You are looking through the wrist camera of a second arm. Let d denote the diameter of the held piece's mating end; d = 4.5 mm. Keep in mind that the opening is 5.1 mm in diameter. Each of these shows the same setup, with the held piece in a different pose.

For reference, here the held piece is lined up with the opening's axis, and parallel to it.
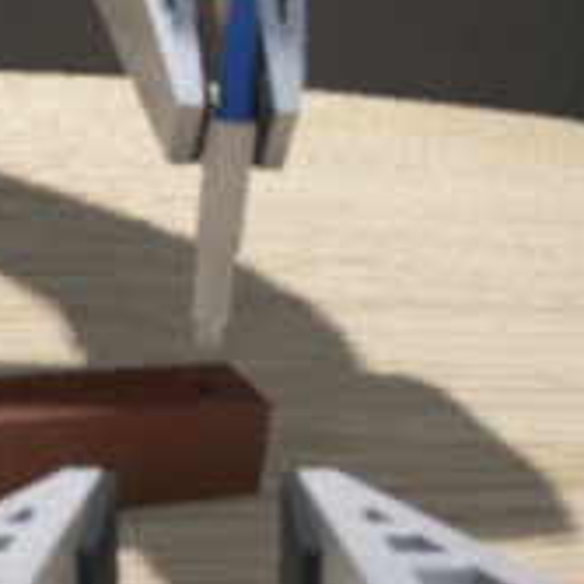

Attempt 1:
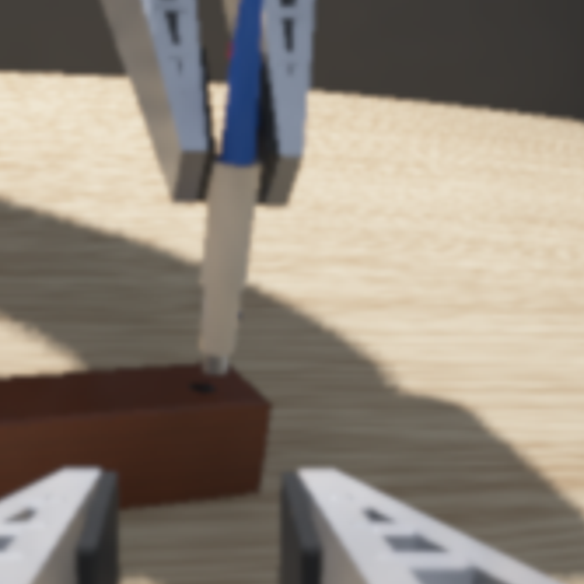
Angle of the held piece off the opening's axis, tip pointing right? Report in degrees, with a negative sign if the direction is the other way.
0.6
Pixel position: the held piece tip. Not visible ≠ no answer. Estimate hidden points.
(214, 369)
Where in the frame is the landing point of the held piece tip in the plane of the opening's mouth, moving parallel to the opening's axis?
(213, 384)

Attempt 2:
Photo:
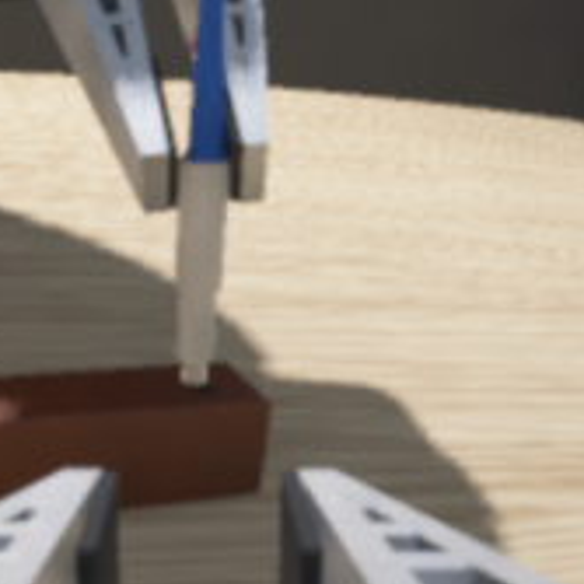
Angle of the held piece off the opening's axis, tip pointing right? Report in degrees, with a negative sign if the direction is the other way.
3.0
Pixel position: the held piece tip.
(194, 379)
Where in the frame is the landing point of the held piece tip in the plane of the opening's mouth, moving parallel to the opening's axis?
(192, 395)

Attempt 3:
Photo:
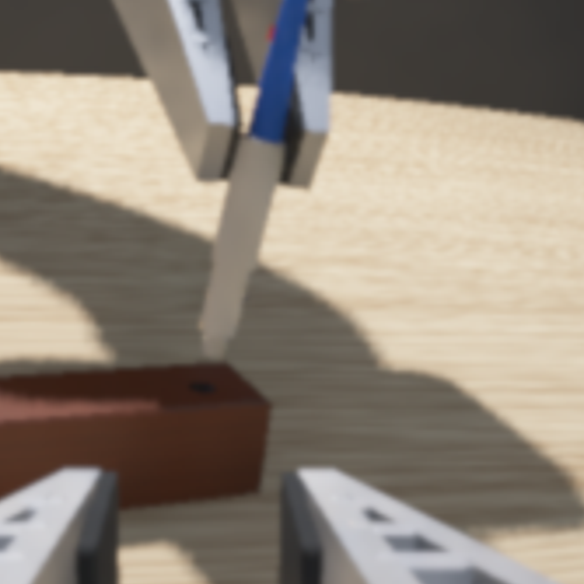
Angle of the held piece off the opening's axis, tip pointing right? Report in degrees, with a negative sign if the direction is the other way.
-6.8
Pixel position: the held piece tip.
(211, 354)
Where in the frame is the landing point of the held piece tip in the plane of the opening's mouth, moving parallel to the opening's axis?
(207, 386)

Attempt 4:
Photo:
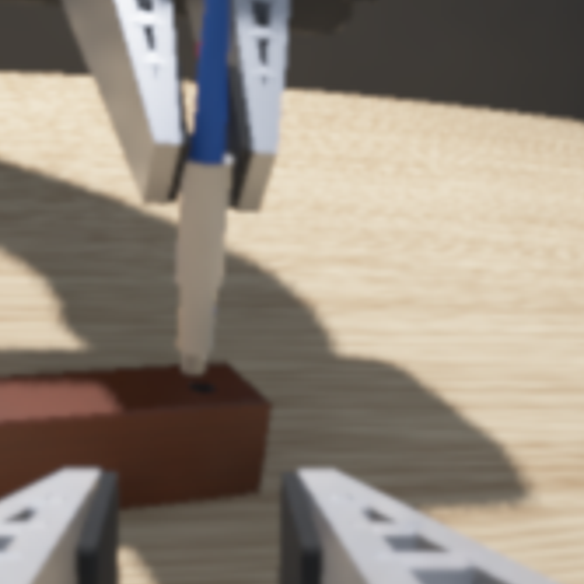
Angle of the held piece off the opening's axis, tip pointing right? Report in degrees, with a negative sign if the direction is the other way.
1.9
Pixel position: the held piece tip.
(193, 369)
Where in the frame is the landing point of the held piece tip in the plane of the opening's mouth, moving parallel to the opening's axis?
(192, 382)
